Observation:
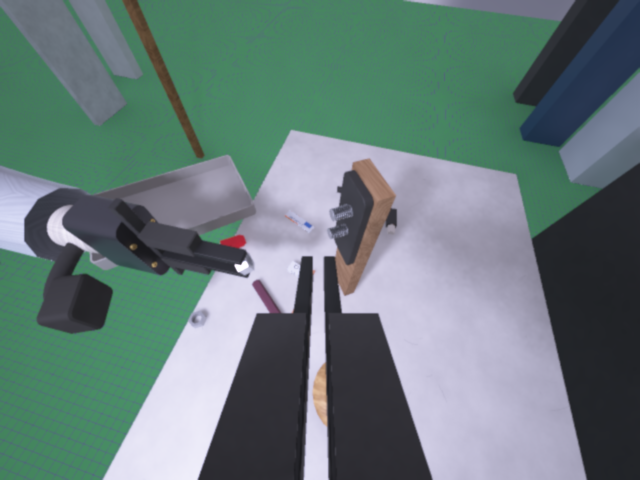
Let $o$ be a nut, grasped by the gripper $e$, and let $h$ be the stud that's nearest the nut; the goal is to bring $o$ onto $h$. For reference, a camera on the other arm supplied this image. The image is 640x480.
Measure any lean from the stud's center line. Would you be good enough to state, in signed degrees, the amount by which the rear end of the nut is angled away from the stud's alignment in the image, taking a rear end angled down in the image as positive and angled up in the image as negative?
+9.9°
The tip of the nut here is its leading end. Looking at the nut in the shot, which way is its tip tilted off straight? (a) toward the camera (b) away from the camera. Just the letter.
a
